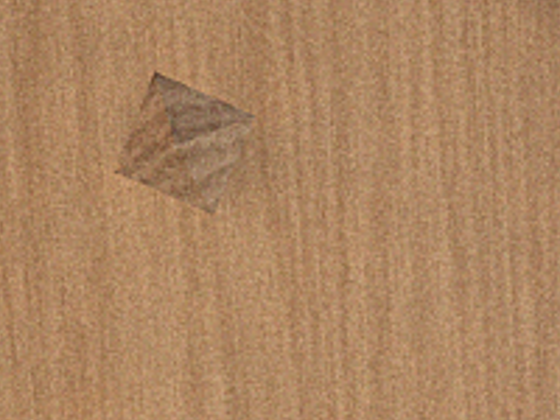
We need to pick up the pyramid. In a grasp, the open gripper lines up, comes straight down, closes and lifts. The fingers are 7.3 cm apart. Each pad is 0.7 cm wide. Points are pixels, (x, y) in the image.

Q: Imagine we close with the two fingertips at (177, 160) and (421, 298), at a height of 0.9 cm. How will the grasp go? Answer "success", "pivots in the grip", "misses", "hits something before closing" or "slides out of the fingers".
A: hits something before closing
